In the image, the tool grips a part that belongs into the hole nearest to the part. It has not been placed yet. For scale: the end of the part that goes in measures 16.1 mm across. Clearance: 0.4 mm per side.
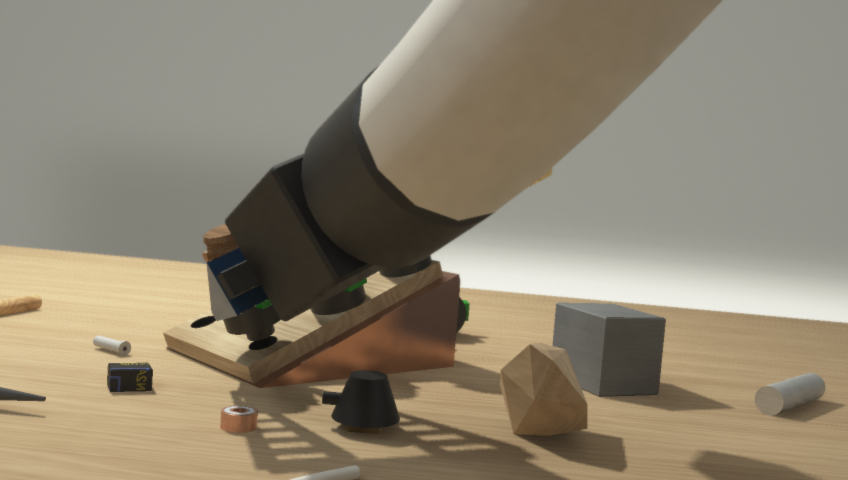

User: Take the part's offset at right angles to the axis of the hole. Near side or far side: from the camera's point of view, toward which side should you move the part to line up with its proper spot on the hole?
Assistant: Far side

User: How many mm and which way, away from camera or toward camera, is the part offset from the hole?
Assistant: 6.3 mm toward the camera.

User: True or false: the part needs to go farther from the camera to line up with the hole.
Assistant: True
